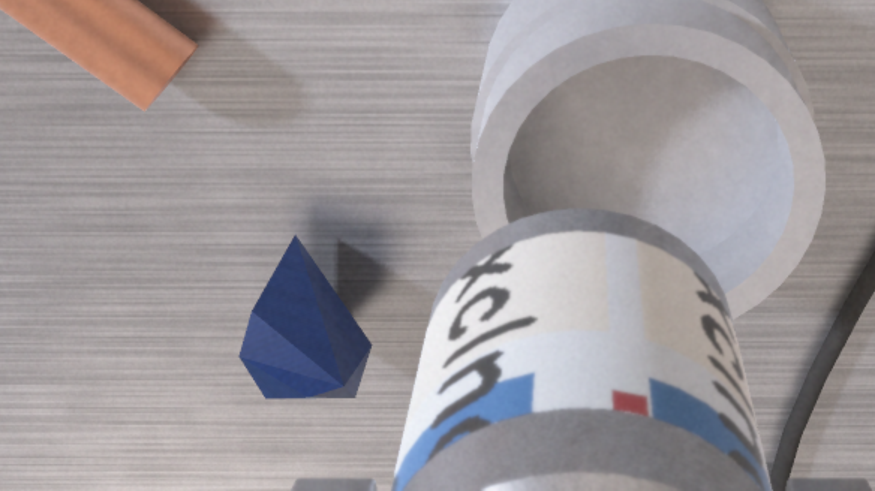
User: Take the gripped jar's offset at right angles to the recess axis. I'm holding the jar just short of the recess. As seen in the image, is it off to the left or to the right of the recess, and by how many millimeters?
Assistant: To the left, 13 mm

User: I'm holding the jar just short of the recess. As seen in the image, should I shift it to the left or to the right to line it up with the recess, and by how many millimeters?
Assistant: To the right, 13 mm

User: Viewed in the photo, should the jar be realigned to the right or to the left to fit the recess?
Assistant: Right

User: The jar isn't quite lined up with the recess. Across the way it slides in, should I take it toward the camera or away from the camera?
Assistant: toward

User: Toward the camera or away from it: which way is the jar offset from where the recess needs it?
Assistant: Away
